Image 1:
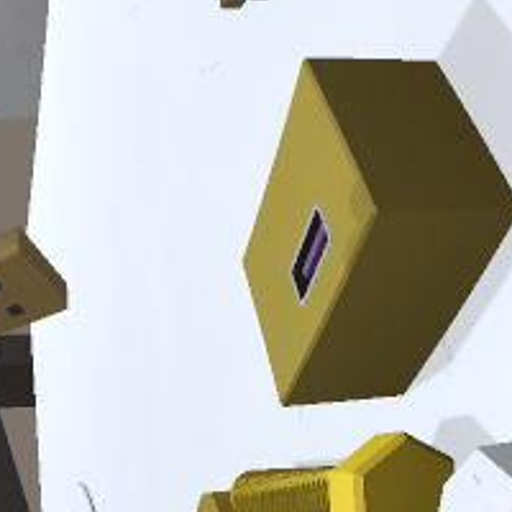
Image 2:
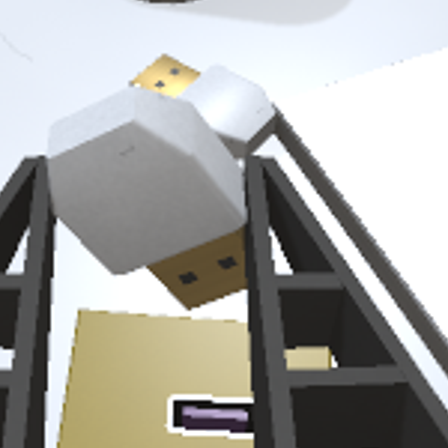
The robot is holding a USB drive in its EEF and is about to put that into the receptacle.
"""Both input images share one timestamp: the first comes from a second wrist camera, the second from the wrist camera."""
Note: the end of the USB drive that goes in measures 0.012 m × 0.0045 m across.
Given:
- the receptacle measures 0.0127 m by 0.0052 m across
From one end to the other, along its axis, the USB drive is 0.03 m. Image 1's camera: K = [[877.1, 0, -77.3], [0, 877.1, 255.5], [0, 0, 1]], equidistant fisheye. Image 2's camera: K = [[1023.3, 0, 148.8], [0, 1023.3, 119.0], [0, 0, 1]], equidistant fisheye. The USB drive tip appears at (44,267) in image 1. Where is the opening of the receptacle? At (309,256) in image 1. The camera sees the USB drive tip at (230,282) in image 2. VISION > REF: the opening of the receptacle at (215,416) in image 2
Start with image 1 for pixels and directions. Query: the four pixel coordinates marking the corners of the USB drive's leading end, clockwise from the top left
(19,224), (67,282), (69,309), (19,251)
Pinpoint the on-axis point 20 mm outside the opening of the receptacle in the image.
(159,263)
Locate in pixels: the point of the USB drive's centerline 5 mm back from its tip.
(9,282)
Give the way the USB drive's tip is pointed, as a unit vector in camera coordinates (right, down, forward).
[0.81, -0.36, -0.46]
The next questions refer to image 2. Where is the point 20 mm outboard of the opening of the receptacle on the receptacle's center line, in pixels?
(223,344)
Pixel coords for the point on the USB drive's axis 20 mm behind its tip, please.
(142,182)
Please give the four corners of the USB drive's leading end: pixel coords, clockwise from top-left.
(187,284), (272,251), (275,280), (187,312)
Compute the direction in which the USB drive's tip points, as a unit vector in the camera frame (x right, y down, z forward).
[0.53, 0.65, 0.55]
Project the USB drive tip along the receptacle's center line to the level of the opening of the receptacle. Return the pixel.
(215,416)
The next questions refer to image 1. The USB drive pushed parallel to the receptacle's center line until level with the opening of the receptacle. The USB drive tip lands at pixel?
(309,256)
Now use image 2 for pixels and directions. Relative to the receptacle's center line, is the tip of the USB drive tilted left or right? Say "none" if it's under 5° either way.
right
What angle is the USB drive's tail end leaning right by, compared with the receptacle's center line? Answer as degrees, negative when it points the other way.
-32
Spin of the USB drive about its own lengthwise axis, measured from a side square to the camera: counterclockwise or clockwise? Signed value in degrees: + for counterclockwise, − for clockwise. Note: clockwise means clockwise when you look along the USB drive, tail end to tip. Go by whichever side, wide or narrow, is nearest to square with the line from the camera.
-29
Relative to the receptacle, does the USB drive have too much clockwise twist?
No.
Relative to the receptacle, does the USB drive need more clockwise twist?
Yes.
